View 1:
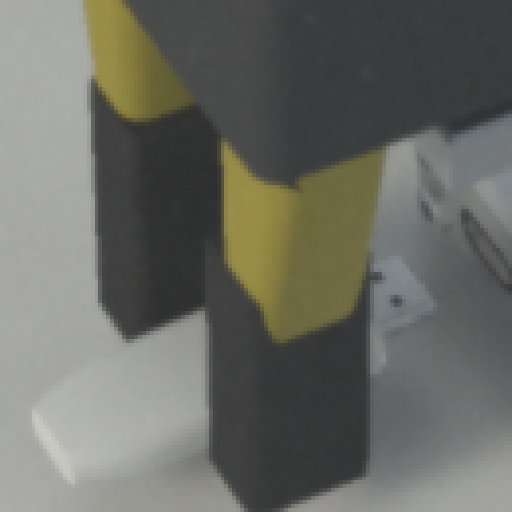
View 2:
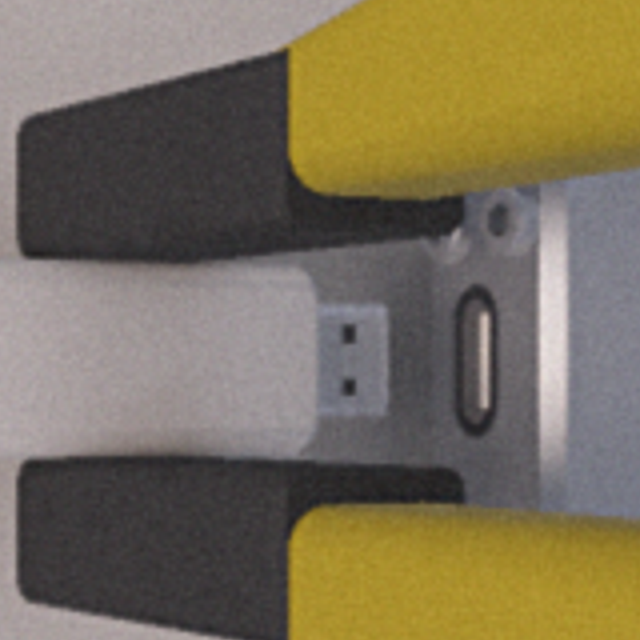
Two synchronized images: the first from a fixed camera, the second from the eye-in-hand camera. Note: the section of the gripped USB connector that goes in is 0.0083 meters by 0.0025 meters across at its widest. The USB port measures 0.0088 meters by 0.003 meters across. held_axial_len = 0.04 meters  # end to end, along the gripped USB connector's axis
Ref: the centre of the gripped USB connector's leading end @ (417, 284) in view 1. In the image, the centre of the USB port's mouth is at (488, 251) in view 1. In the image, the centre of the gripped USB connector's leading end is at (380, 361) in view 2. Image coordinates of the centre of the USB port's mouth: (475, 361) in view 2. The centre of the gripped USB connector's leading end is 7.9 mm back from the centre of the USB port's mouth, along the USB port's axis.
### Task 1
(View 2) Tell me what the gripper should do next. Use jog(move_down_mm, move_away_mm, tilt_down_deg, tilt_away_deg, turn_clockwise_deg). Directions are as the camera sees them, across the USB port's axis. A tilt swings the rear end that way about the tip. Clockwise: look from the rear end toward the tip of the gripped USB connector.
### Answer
jog(-0.1, -0.2, 0, 0, 0)
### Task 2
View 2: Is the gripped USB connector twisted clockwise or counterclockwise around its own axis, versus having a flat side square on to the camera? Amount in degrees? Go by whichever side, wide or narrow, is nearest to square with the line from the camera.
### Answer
counterclockwise, 1°
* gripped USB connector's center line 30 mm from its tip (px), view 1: (142, 406)
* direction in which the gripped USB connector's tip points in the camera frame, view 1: [0.85, -0.41, 0.34]
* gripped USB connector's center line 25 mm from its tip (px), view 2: (56, 358)
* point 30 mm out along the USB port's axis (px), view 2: (97, 358)
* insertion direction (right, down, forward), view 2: [0.93, 0.00, 0.36]
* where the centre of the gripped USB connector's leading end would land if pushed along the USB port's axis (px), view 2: (474, 361)
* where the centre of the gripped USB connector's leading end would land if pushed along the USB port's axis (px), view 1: (488, 252)
